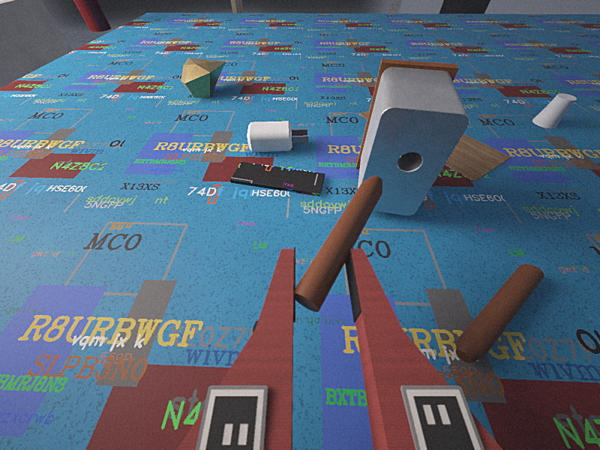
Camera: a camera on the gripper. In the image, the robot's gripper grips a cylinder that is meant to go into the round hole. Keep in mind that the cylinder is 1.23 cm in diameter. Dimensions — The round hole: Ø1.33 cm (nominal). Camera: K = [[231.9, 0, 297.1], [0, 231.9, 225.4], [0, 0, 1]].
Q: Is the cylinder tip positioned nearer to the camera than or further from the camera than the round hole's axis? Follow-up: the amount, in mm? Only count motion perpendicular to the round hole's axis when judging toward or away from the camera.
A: Nearer, 6.6 mm

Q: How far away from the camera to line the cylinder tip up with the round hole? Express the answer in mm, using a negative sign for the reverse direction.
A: 6.6

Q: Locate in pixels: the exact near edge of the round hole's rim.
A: (409, 152)

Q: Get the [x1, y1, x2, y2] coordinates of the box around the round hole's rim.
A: [397, 152, 422, 171]

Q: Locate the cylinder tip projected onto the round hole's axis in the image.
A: (412, 187)

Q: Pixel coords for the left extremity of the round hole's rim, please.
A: (397, 163)

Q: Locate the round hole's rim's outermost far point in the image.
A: (409, 171)

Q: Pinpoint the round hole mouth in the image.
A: (409, 162)

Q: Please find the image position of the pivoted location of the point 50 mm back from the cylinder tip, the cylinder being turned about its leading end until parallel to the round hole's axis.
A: (373, 257)

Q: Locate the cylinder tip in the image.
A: (375, 181)

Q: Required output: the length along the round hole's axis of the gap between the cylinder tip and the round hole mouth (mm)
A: 22.2 mm

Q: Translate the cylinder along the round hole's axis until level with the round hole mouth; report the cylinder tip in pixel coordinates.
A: (376, 157)

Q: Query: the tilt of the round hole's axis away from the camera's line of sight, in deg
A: 36.6°

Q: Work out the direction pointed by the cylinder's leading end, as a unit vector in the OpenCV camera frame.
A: [0.52, -0.70, 0.49]

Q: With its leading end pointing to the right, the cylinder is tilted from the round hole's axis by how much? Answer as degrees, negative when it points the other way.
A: 17.9
